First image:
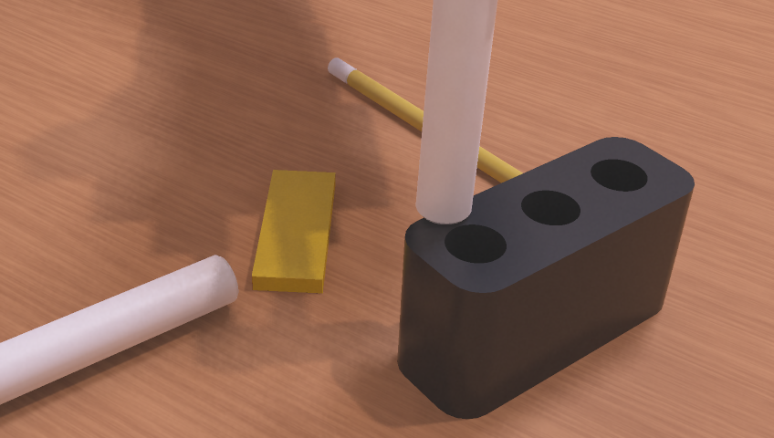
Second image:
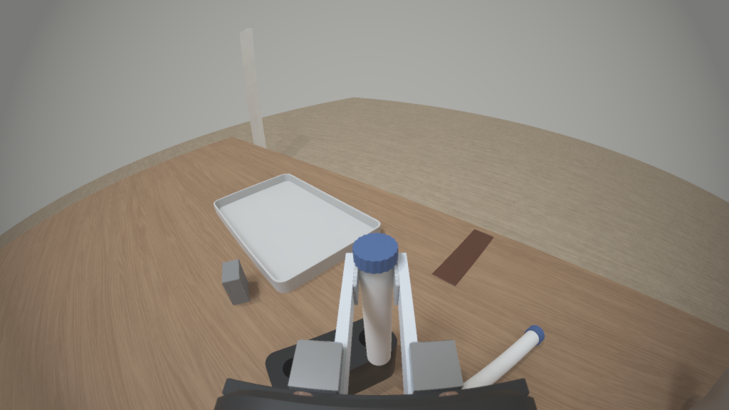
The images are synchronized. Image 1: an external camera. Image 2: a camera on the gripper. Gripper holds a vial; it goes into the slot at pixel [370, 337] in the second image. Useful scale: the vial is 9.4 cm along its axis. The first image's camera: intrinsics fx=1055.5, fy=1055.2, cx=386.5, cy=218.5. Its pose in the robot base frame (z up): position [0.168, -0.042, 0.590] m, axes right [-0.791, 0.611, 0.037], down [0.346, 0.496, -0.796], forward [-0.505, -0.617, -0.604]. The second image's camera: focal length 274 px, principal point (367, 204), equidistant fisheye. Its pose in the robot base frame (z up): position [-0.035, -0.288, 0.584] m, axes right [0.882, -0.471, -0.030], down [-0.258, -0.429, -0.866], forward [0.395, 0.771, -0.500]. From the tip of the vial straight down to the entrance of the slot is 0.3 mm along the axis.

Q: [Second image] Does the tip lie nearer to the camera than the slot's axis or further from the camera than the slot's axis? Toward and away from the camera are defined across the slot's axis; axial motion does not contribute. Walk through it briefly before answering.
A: The second image: tip at (379, 356), slot at (370, 337)
The first image: tip at (443, 209), slot at (475, 243)
Let g be the gap along the axis, d the offset away from the second image's camera, and s the offset to the right in the second image
s ≈ 5.3 mm
In the second image it looks -13.0 mm out along the axis: 0.53 g + 0.85 d - 0.02 s = -13.0
In the first image it looks 8.2 mm out along the axis: 0.79 g - 0.59 d - 0.19 s = 8.2
Solving: g = 0.2 mm, d = -15.3 mm
Answer: nearer

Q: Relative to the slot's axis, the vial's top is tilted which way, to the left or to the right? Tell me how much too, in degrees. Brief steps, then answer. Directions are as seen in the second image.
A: Tip at (379, 356)
50 mm back along its center line: (377, 311)
If it were straight, that would be at (379, 311)
The difference has a component of 1.5 px to the left
At about 1.94 px/mm, that's 1.5 / 1.94 = 0.8 mm
Its top leans asin(0.8 / 50) = 1° that way, so its tip points to the right
Answer: left, 1°

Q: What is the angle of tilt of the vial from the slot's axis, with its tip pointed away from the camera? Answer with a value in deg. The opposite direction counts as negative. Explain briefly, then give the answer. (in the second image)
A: Tip at (379, 356)
50 mm back along its center line: (377, 311)
If it were straight, that would be at (379, 311)
The difference has a component of 0.1 px nearer to the camera
At about 1.5 px/mm, that's 0.1 / 1.5 = 0.1 mm
Its top leans asin(0.1 / 50) = 0° that way
Answer: 0

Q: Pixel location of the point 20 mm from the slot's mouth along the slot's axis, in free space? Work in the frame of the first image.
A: (482, 181)

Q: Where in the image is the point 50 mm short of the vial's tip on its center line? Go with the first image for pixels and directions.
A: (460, 45)

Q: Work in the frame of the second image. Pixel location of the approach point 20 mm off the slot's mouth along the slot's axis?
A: (369, 321)

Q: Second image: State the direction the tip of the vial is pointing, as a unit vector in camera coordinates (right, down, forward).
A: [0.05, 0.86, 0.50]

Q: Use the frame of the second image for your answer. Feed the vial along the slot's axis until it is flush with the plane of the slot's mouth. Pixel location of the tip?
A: (379, 356)

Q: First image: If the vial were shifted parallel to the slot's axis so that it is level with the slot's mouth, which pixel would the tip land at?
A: (443, 210)

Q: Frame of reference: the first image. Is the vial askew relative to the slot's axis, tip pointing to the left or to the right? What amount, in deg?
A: left, 1°

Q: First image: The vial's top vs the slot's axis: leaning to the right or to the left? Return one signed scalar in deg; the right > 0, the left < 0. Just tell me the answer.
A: 1
